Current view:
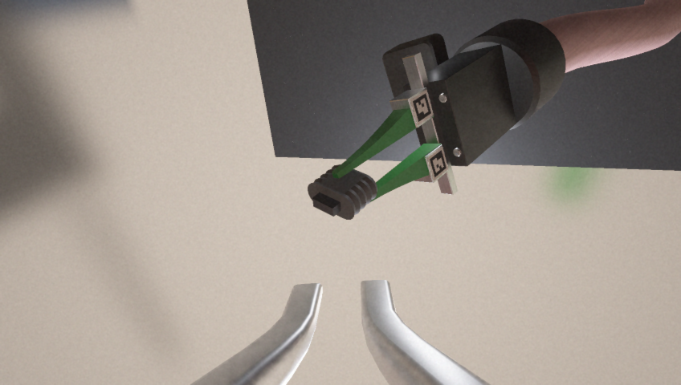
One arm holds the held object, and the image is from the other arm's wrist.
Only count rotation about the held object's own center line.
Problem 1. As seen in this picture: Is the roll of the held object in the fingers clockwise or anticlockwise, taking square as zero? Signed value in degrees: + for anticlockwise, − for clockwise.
-23

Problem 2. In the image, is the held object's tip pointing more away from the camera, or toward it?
Toward

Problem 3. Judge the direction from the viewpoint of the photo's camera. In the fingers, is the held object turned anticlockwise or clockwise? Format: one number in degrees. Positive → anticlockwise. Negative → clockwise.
-23

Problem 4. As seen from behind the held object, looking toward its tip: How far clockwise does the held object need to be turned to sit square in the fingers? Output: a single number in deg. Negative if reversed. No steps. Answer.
+23
